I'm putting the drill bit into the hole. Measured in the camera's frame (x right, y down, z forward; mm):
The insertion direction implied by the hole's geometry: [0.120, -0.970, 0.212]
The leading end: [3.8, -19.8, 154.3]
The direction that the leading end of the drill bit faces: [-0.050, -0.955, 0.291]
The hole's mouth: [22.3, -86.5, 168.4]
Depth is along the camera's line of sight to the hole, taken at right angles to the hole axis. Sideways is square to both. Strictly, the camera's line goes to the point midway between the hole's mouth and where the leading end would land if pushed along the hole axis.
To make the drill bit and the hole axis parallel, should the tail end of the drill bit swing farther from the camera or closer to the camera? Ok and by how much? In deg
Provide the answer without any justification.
5° farther
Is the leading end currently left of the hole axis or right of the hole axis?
left
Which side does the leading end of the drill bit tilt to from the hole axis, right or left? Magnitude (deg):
10° left
